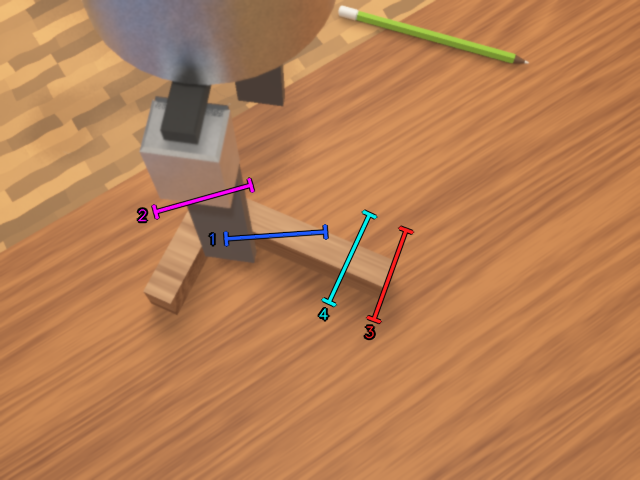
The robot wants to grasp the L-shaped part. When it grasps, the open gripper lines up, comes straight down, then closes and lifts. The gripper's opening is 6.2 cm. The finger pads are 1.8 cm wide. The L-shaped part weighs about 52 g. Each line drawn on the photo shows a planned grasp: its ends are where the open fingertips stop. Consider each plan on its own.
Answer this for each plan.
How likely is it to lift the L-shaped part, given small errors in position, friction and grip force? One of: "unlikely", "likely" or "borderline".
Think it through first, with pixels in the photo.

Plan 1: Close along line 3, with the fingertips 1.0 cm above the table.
Open fingertips: (373, 319) and (406, 230)
Way in: clear.
The fingers overlap it by 1.6 cm from their tips.
Width at the pads: 1.7 cm
Once gripped, the pads press on it head-on.
Weight: about 52 g
Center of mass: (257, 246), 8.0 cm horizontally from the middle of where it's gripped
The pads can hold that.
Answer: likely

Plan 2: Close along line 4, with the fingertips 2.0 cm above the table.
Open fingertips: (329, 302) and (369, 214)
Way in: clear.
The fingers overlap it by 0.5 cm from their tips.
Width at the pads: 1.8 cm
Once gripped, the pads press on it head-on.
Weight: about 52 g
Center of mass: (257, 246), 5.7 cm horizontally from the middle of where it's gripped
The pads can hold that.
Answer: likely
